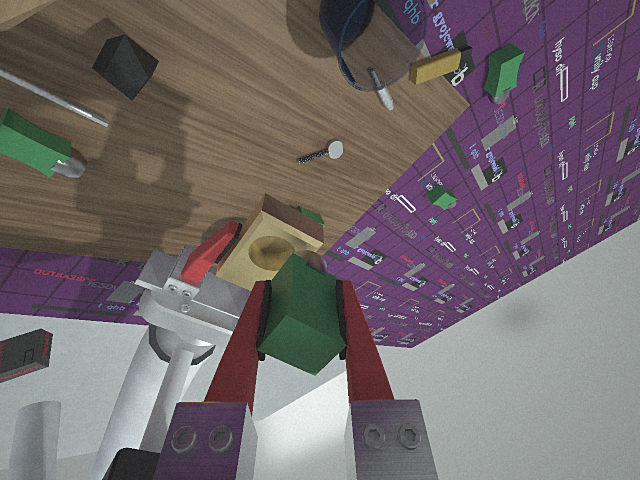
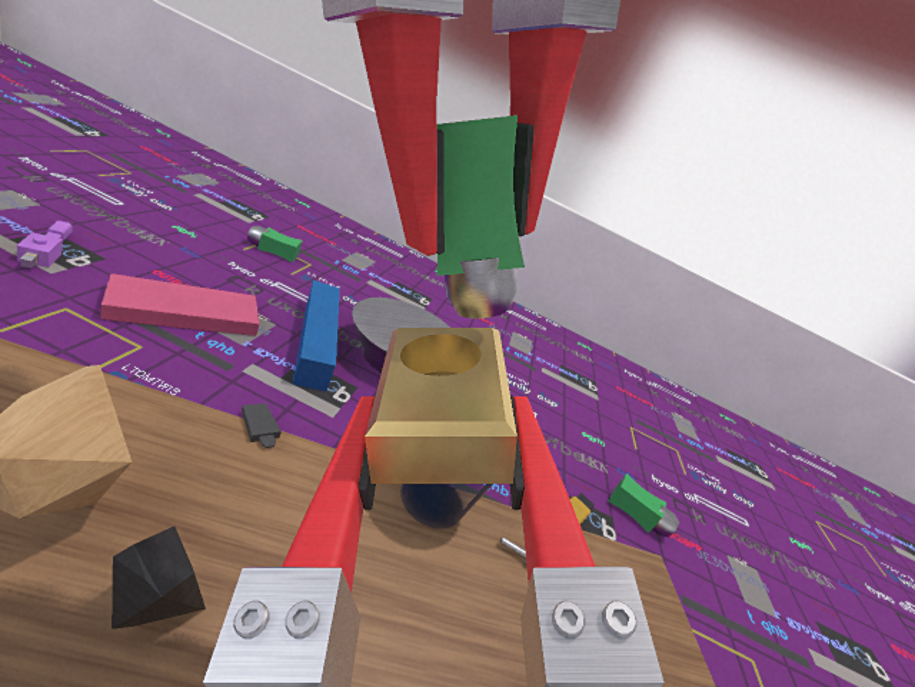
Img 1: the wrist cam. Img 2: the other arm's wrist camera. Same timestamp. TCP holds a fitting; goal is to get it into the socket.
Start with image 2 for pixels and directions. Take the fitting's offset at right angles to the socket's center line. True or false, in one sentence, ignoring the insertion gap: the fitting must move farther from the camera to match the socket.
False, it must not move farther from the camera.

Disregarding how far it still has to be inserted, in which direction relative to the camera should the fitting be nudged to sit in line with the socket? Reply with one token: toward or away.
toward

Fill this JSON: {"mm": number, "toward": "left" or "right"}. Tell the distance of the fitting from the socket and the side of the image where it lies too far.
{"mm": 11.2, "toward": "right"}

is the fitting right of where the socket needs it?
yes

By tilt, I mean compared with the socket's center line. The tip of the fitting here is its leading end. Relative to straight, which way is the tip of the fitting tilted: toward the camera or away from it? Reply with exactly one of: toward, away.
toward

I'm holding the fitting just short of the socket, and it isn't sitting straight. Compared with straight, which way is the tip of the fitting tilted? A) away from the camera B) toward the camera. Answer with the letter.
B

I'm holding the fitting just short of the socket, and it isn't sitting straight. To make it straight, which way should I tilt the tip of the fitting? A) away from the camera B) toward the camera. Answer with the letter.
A

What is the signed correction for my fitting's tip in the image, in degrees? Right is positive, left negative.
-5.8°

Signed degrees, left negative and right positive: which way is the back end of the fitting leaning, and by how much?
-5.8°
